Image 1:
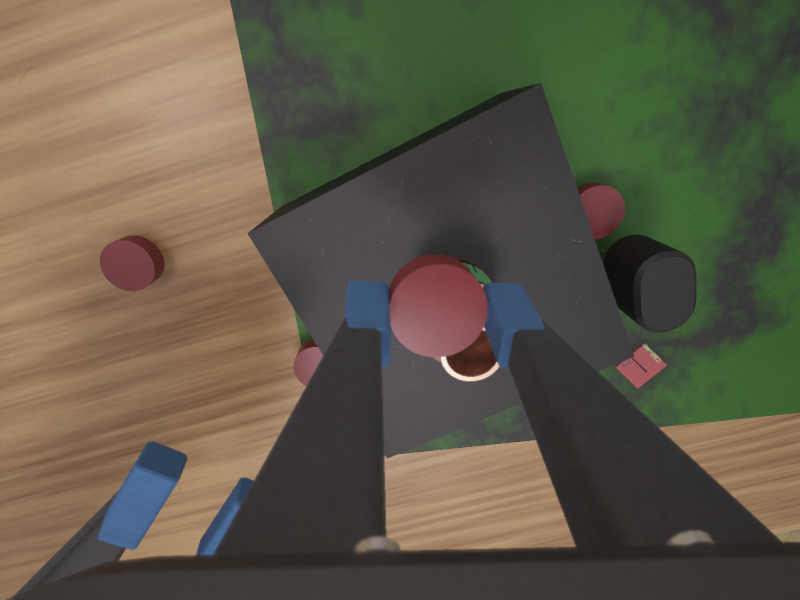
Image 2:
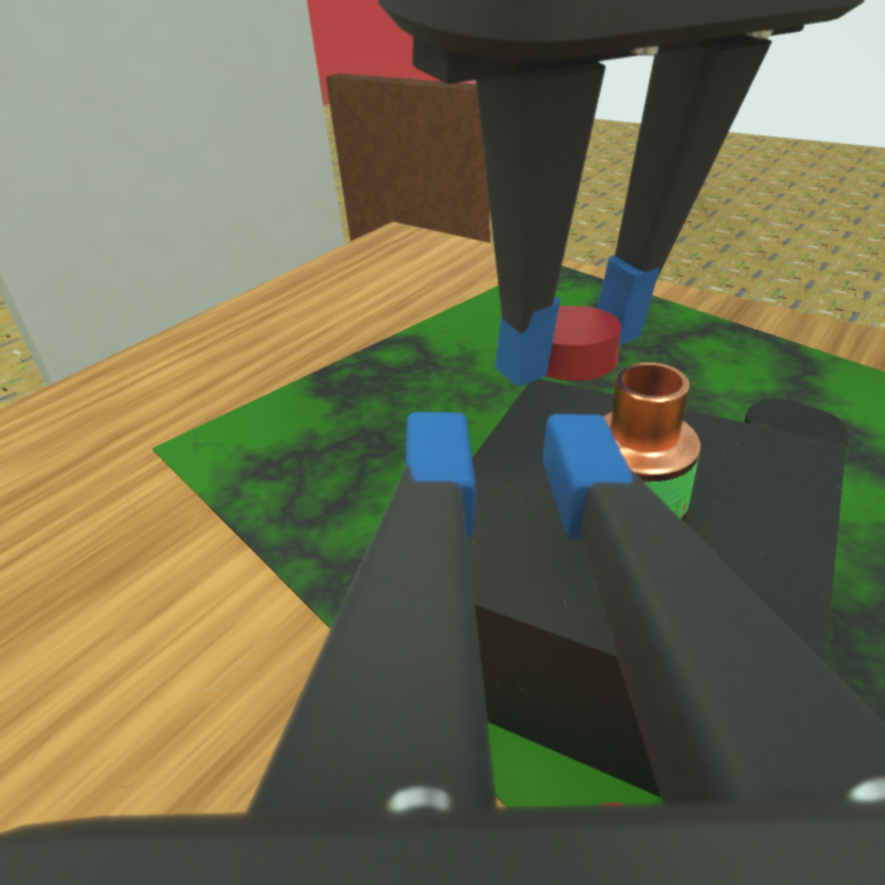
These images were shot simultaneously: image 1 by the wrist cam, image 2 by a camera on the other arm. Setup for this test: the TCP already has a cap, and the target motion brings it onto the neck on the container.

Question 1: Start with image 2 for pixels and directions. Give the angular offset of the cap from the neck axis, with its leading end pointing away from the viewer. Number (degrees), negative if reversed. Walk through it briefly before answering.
If it were straight, the cap would be seen about 59° from end-on
It's seen about 62° from end-on
Its tail end leans 62 - 59 = 3° away from the viewer, so its leading end points toward the viewer
Answer: -3

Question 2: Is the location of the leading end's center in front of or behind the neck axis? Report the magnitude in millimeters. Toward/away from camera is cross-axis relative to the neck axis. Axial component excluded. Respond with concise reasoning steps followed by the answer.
Image 2: leading end at (571, 359), neck at (652, 380)
Image 1: leading end at (433, 298), neck at (472, 353)
Let g be the gap along the axis, d the offset away from image 2's camera, and s the offset to the right in image 2
s ≈ -23.4 mm
In image 2 it looks 3.5 mm out along the axis: 0.85 g + 0.52 d + 0.04 s = 3.5
In image 1 it looks -5.3 mm across the axis (right is positive): 0.94 d + 0.33 s = -5.3
Solving: g = 3.6 mm, d = 2.6 mm
Answer: behind, 2.6 mm

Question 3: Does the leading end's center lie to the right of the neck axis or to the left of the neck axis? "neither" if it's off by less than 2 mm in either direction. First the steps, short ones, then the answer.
Leading end at (571, 359), neck at (652, 380)
Gap along the axis ≈ 3.5 mm
Pushed straight on, it lands at (570, 369)
Its miss has a component of 82.0 px to the left
Scale that way ≈ 3.5 px/mm
Offset = 82.0 / 3.5 = 23.4 mm
Answer: left

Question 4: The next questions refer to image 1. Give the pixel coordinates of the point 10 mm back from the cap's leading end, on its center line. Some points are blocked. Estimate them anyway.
(437, 310)

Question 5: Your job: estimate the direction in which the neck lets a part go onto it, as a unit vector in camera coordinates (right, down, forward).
[-0.02, -0.36, 0.93]

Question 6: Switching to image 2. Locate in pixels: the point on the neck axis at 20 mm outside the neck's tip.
(661, 317)

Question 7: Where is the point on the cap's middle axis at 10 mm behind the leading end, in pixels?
(573, 328)

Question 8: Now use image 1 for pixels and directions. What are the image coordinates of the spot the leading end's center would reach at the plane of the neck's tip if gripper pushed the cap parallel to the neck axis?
(432, 294)

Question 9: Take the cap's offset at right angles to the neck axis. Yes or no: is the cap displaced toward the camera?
Yes

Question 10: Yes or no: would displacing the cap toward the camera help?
No
